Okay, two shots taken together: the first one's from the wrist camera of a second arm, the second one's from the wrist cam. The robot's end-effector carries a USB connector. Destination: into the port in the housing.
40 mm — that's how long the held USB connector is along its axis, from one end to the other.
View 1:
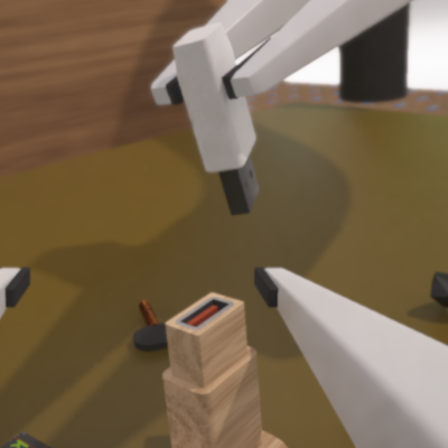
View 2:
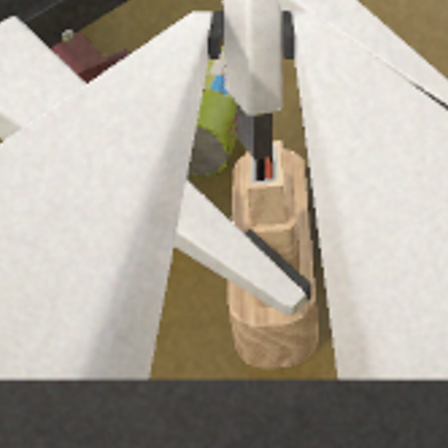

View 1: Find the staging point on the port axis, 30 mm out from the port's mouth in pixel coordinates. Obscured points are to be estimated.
[192, 184]
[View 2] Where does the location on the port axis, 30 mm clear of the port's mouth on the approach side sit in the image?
[253, 69]
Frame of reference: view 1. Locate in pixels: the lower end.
[245, 202]
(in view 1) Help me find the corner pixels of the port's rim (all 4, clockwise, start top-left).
[179, 321], [213, 298], [230, 304], [196, 327]
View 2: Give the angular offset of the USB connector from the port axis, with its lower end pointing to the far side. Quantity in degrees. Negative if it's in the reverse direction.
-11
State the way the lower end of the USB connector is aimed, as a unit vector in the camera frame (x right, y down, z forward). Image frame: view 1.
[0.31, 0.87, 0.37]
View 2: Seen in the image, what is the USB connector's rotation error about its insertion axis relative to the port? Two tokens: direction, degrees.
anticlockwise 22
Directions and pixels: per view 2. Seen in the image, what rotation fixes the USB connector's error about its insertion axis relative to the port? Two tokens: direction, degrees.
clockwise 22
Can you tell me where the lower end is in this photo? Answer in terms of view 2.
[254, 146]
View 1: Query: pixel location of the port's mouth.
[205, 312]
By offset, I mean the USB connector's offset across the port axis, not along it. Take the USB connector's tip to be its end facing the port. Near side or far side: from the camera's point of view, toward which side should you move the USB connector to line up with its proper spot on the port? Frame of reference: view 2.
Far side
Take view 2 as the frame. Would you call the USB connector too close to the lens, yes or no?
Yes
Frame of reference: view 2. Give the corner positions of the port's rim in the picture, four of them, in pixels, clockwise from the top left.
[255, 148], [272, 147], [273, 179], [255, 180]
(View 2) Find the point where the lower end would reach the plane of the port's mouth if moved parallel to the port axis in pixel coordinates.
[262, 213]
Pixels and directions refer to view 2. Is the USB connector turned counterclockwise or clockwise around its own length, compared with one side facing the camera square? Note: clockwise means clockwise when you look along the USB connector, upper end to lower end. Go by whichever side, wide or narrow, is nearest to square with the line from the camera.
Counterclockwise
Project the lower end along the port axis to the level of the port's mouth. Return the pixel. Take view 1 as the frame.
[251, 283]
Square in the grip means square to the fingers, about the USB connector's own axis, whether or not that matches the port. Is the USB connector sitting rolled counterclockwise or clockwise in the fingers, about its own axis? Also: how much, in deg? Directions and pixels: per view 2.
Counterclockwise, 21°
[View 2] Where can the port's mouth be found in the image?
[264, 163]
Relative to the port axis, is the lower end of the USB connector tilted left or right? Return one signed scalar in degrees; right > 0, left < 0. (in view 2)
-6
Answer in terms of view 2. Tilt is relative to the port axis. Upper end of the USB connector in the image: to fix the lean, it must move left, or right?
left
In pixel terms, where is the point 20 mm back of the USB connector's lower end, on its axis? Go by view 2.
[252, 66]
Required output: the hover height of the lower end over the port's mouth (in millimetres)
21 mm
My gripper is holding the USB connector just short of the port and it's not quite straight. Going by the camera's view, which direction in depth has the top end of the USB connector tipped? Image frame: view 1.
Toward the camera
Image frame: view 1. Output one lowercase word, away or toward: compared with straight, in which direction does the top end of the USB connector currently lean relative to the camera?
toward
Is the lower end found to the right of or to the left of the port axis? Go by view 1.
Right
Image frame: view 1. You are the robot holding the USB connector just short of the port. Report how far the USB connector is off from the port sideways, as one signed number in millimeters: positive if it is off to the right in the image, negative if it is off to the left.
+11 mm
